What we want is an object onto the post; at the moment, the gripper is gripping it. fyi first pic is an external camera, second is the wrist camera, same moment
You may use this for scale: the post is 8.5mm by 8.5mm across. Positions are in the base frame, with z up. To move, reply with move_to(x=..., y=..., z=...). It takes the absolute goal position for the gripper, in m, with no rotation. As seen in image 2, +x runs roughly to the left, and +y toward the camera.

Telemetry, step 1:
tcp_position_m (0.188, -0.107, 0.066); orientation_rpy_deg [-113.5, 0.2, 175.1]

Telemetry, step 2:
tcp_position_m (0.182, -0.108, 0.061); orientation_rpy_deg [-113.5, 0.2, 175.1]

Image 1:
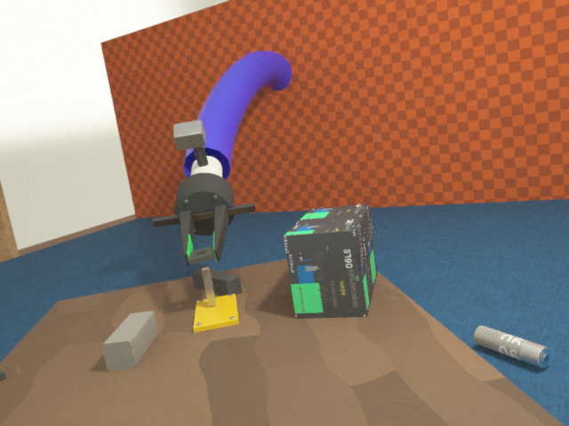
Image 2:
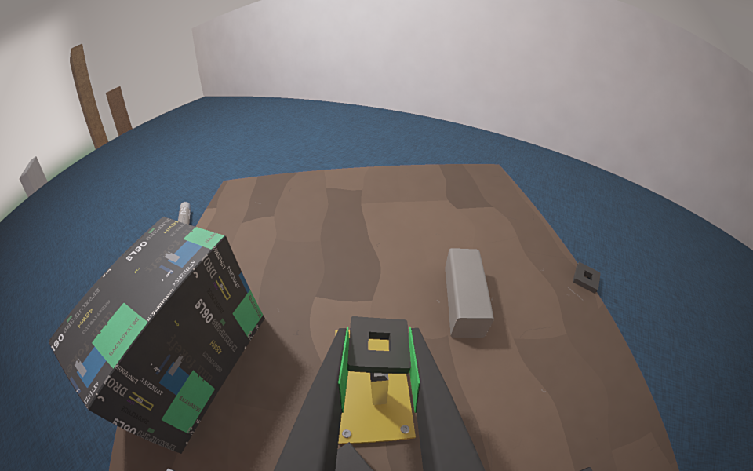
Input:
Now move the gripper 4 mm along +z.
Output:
move_to(x=0.182, y=-0.108, z=0.065)

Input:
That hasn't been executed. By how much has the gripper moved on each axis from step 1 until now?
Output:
(-0.006, -0.001, -0.005)

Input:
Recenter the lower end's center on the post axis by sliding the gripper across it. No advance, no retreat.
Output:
move_to(x=0.182, y=-0.102, z=0.061)
